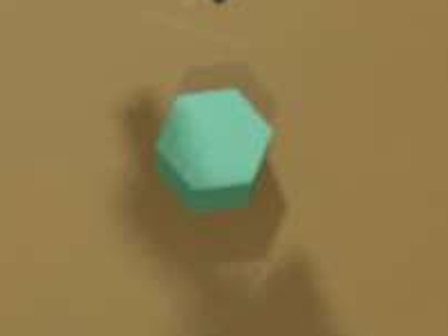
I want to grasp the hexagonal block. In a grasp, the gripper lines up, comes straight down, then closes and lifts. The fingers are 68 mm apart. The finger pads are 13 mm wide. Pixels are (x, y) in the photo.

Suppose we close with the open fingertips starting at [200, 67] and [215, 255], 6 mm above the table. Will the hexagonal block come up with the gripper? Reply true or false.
true
